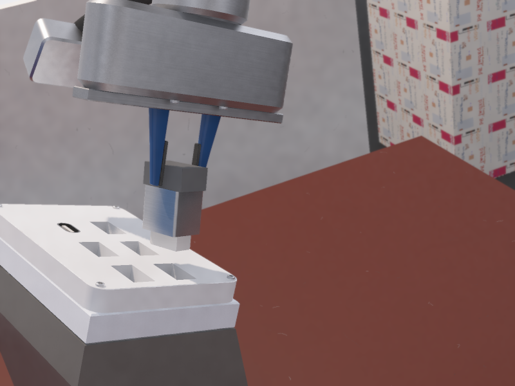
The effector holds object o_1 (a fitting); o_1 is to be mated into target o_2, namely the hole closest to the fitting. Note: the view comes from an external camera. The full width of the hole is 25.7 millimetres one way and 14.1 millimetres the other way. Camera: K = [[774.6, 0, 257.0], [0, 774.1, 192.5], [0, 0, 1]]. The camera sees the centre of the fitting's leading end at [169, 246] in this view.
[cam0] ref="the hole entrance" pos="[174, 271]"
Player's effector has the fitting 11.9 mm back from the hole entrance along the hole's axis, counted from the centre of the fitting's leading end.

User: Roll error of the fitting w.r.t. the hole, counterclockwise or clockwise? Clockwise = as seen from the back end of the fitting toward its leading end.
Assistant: Counterclockwise
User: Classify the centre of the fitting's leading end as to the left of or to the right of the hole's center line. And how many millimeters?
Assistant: 5.6 mm left
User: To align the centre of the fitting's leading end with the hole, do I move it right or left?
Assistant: Right
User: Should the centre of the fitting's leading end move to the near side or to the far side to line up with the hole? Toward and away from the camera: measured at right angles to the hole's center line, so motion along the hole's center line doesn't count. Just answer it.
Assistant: Near side
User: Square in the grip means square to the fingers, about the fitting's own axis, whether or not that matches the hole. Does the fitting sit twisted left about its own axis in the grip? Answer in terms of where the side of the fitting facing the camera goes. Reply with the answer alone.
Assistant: No
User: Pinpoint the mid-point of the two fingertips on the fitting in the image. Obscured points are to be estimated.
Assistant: [175, 186]
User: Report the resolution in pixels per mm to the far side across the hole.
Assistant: 0.5
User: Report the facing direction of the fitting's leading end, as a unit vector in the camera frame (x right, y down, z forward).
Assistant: [-0.09, 0.99, 0.14]
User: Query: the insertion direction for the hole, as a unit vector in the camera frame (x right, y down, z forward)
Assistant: [-0.21, 0.96, 0.20]
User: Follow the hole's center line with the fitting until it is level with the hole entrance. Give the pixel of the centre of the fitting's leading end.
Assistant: [165, 265]
